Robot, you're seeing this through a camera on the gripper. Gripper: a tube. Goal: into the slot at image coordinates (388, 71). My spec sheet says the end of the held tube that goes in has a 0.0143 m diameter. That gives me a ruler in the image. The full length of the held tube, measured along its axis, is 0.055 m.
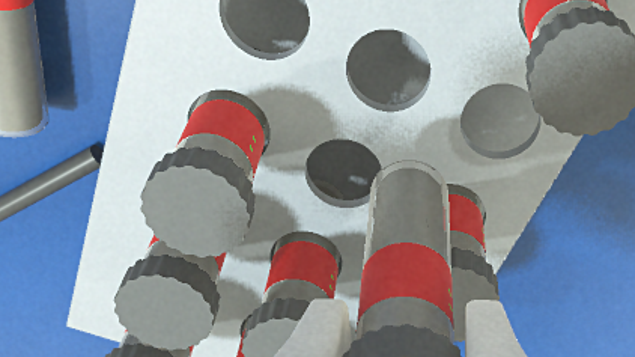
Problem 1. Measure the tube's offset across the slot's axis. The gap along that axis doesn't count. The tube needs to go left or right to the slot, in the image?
Left

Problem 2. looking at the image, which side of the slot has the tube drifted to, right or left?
right

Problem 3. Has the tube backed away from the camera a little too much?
Yes

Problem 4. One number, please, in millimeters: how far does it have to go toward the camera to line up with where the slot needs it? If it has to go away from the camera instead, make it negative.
+15.1 mm
